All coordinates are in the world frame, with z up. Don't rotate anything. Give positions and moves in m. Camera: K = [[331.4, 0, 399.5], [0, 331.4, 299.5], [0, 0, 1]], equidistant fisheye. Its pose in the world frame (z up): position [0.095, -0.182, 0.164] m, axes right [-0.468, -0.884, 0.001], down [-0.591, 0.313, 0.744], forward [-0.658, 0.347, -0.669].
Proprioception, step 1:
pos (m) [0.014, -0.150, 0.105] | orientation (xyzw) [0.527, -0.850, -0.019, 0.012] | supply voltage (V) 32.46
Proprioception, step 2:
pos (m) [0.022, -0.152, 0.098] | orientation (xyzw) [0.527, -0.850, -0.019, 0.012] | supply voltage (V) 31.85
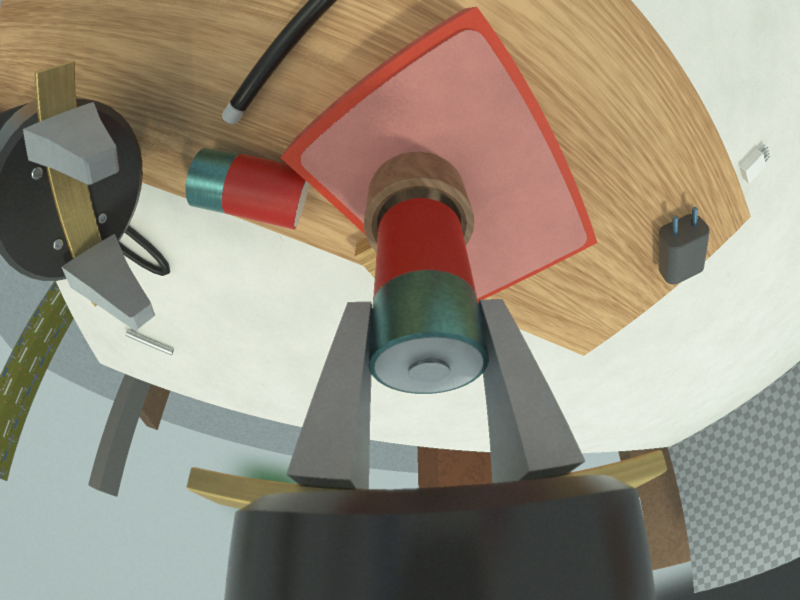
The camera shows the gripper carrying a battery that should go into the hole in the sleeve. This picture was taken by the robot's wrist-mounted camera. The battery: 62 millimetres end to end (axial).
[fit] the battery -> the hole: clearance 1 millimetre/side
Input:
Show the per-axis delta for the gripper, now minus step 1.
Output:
[0.008, -0.002, -0.007]

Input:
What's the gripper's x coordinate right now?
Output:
0.022 m

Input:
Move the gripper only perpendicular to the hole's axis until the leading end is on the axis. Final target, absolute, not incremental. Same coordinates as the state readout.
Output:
[0.022, -0.152, 0.098]
